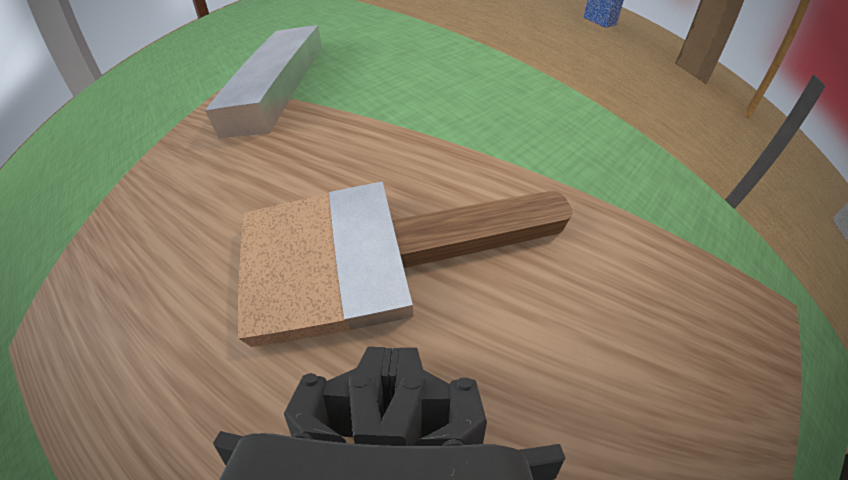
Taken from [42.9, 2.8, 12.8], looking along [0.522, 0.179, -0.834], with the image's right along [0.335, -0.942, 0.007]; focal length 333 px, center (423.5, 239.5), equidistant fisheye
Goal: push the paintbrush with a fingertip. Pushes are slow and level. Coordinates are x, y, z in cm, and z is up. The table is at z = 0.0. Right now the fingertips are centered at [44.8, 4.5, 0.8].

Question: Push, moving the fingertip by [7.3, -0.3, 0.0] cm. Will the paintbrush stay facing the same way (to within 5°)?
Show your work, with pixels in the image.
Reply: The push goes from [393, 368] to [460, 217].
In the image, it goes mostly up.
The center of mass is at [372, 249].
The push's line passes right of the center of mass.
Pushing up, right of the center of mass, turns it counterclockwise.
Answer: No

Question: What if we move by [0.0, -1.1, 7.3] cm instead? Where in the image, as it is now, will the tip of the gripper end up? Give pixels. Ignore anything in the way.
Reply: [422, 296]

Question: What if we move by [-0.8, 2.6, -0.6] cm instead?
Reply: [325, 364]
